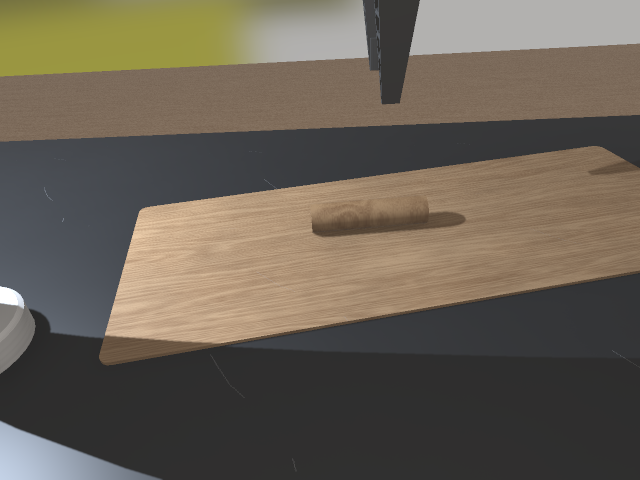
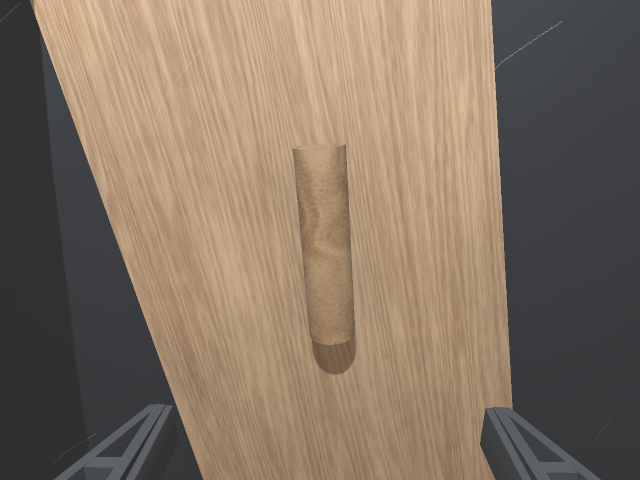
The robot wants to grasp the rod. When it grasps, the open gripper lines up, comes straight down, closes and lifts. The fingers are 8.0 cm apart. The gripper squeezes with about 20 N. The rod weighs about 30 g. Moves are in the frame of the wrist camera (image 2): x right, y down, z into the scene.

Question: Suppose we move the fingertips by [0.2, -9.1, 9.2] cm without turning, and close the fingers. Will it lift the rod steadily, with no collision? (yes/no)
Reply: yes

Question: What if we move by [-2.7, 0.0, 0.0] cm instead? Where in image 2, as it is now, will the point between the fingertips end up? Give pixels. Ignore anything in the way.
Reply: [224, 424]
